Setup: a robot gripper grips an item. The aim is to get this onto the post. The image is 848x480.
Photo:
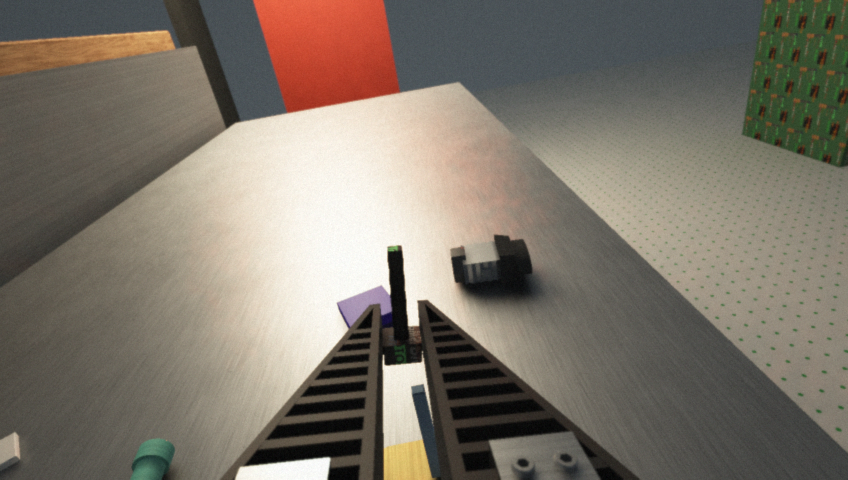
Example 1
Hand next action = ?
Tilt the item's top 8.0° left and 9.7° to the near side, pivoting on its lower end. Move the item 2.6 mm right and 6.3 mm to the near side. Then push it straight on.
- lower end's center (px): (402, 354)
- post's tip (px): (417, 388)
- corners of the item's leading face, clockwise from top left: (384, 347), (420, 343), (423, 363), (384, 366)
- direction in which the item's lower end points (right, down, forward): [0.06, 0.96, 0.28]
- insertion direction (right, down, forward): [0.16, 0.88, 0.45]
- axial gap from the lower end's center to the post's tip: 12.9 mm
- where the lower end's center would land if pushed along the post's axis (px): (408, 379)
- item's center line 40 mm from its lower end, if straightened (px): (381, 268)
